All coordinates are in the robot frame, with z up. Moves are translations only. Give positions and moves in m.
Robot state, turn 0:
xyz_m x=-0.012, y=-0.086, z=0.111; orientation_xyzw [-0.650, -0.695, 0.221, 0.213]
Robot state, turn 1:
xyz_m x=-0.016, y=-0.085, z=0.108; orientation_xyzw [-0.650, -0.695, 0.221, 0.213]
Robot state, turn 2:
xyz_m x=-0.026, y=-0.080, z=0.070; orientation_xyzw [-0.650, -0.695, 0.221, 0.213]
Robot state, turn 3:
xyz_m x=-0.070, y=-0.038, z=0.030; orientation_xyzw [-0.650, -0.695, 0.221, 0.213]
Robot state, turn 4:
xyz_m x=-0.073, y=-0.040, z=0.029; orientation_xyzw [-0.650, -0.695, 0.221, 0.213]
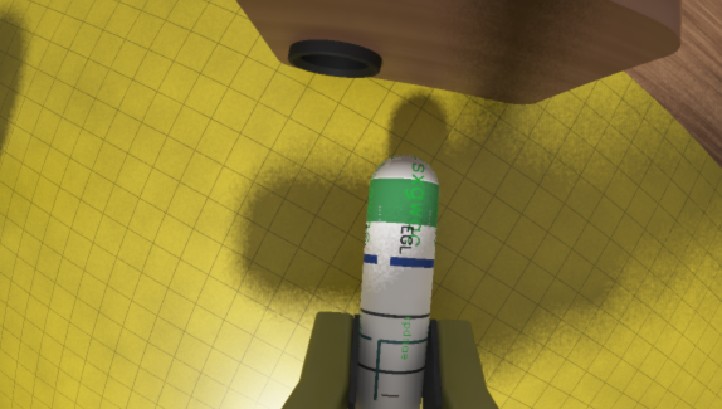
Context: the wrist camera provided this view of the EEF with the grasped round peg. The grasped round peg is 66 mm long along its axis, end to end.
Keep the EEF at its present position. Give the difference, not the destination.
x=0.000, y=0.000, z=0.000
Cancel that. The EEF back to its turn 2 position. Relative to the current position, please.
x=0.047, y=-0.040, z=0.041
